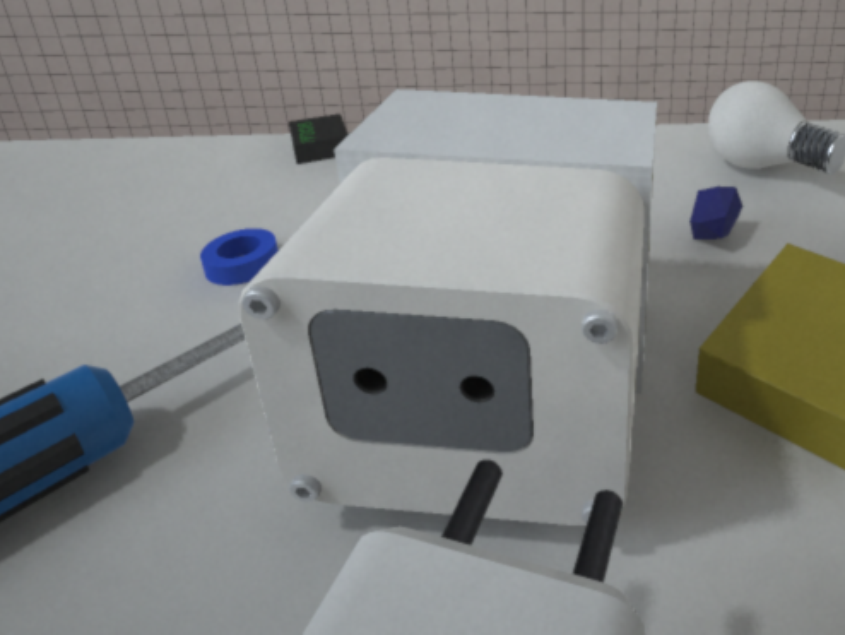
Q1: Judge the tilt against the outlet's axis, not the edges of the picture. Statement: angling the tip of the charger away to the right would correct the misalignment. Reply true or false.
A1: false

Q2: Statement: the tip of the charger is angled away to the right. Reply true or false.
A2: true

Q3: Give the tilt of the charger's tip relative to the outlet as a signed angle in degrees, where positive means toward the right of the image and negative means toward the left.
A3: +8°

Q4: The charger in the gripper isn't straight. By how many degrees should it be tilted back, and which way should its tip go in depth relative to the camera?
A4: 3°, tip away from the camera

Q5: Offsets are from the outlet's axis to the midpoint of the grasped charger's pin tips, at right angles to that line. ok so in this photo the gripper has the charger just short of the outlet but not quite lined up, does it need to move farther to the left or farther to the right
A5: farther to the left

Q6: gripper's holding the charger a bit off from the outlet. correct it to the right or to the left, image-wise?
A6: to the left

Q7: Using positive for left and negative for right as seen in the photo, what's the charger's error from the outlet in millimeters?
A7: -24 mm

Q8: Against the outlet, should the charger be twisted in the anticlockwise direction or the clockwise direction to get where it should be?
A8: anticlockwise

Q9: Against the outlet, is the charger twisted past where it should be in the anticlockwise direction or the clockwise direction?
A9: clockwise
